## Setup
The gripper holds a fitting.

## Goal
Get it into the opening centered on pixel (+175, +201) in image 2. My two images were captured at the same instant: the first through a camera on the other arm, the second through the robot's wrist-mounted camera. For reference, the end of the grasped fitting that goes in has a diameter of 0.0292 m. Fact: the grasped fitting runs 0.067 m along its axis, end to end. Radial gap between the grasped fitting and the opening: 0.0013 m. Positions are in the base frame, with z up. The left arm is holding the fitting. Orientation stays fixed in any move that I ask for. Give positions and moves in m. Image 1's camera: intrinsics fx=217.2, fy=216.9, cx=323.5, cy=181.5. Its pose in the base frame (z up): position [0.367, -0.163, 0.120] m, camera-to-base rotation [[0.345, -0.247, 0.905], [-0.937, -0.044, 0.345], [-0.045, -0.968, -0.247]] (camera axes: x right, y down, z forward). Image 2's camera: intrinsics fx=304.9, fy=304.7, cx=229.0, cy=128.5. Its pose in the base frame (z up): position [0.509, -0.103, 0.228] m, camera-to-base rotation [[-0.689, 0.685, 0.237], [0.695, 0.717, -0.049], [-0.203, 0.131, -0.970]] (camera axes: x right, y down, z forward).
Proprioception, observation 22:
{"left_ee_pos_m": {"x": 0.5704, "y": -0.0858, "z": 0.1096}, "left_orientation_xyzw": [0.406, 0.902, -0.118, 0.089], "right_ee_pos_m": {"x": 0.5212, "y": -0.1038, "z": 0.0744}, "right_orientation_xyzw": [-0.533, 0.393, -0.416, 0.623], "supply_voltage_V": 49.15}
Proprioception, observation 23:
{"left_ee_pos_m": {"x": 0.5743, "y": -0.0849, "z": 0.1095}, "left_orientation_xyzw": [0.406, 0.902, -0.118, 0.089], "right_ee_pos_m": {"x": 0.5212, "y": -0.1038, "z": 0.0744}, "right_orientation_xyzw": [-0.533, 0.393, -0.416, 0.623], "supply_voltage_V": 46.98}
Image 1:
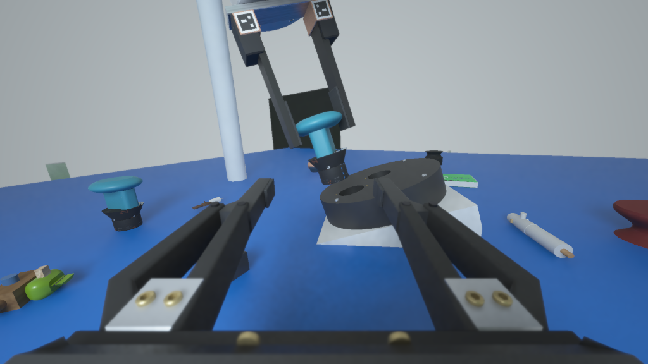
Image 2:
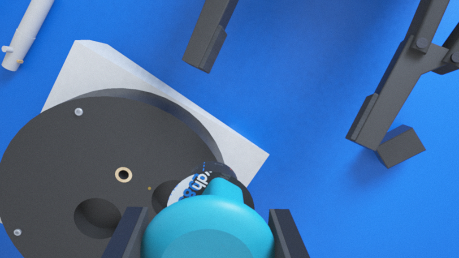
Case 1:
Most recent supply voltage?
46.98 V

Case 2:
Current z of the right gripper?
0.0744 m

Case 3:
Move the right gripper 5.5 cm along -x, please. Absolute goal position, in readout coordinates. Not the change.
{"x": 0.4662, "y": -0.1038, "z": 0.0744}

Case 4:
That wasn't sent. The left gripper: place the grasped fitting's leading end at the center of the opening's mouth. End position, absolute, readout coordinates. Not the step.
{"x": 0.6116, "y": -0.0924, "z": 0.0878}
